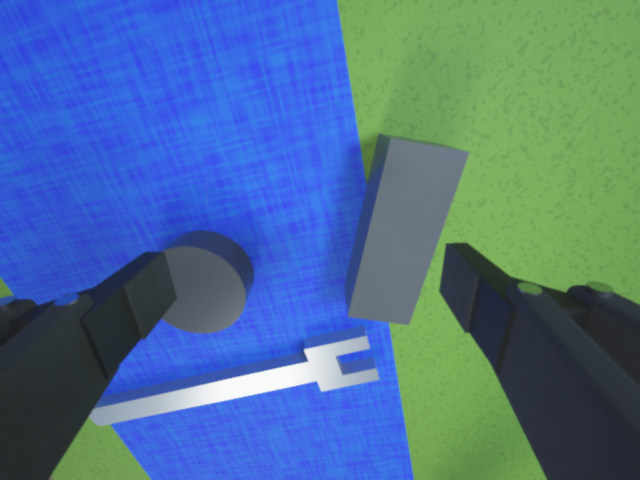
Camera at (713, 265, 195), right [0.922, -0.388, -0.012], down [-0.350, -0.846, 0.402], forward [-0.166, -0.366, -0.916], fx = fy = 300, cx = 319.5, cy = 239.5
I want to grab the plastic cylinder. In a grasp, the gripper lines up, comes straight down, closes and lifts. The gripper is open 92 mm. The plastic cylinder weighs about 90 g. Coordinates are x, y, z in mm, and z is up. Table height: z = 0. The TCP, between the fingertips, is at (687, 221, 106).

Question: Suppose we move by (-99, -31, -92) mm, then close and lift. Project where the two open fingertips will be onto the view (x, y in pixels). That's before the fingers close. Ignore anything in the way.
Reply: (139, 290) and (267, 287)

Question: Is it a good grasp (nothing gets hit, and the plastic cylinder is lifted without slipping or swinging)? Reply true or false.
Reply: true
